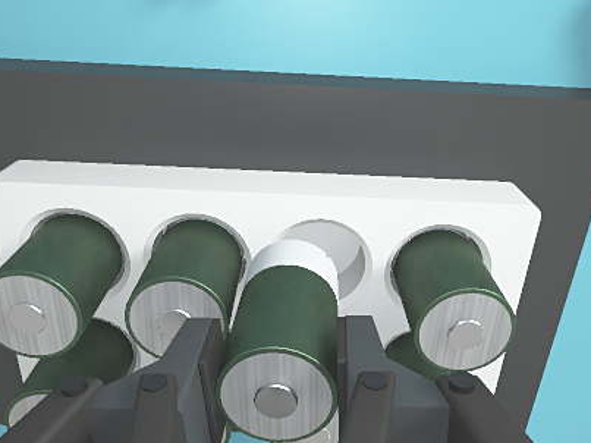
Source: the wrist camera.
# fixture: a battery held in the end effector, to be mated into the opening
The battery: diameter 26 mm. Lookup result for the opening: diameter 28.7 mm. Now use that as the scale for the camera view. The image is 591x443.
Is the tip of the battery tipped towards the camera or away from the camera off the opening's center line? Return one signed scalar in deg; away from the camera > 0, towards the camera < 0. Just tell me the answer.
0

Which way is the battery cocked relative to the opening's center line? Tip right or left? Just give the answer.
right

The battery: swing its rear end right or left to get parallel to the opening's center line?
right

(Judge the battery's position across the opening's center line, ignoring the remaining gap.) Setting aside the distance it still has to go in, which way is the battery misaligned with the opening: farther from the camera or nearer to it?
Nearer

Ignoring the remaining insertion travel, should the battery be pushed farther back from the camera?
Yes.

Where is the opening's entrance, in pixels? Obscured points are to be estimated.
[318, 268]

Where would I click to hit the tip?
[292, 279]

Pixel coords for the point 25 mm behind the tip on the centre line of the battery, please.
[285, 329]

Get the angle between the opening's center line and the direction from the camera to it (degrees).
28

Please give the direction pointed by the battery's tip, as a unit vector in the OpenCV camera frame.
[0.04, -0.46, 0.89]

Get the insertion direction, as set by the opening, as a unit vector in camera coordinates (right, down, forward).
[-0.01, -0.46, 0.89]

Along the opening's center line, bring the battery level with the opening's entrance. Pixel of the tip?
[293, 266]

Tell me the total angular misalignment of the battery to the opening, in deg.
3
